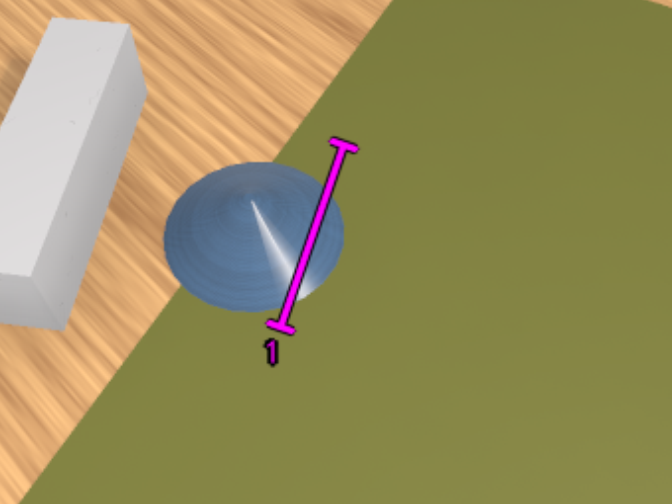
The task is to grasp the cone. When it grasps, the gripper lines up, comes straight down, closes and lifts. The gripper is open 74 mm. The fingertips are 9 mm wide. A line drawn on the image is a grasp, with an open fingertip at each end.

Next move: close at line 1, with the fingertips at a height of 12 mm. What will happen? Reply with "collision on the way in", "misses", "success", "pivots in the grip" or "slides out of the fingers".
misses
